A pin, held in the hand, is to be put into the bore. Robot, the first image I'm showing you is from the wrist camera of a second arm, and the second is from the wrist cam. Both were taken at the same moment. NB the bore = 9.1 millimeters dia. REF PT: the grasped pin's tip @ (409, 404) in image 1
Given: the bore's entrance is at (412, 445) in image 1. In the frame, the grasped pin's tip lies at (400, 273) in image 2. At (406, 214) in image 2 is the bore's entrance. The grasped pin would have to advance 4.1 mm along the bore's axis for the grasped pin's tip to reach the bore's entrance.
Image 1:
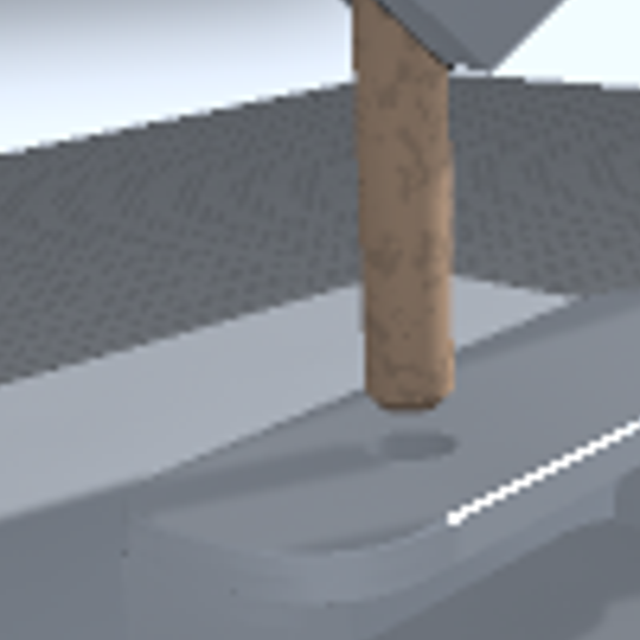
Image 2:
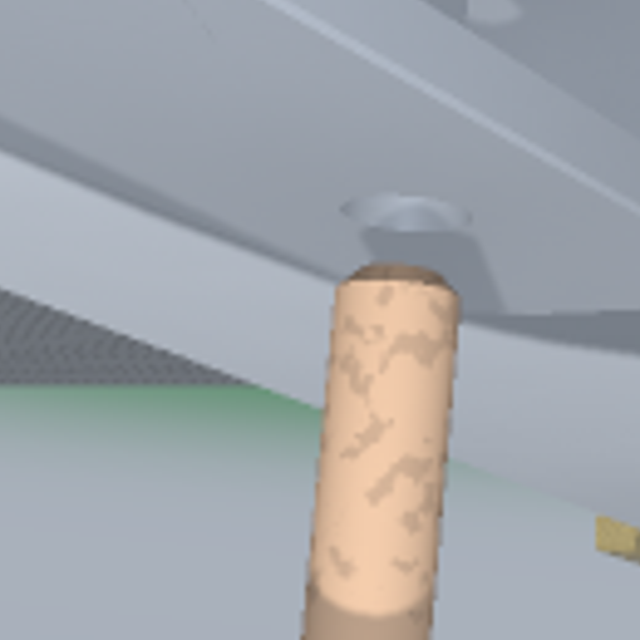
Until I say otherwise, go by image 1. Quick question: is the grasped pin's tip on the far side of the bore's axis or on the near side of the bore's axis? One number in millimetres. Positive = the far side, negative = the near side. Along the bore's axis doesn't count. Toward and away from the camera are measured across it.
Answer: 0.1
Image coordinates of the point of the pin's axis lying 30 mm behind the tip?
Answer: (401, 82)
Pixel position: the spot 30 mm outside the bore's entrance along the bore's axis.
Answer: (404, 129)
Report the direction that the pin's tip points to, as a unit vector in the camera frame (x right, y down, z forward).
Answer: [0.07, 0.89, 0.45]
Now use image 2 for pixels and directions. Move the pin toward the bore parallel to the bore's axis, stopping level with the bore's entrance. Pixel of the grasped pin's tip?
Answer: (405, 214)
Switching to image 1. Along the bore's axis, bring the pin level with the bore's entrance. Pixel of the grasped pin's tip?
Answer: (410, 445)
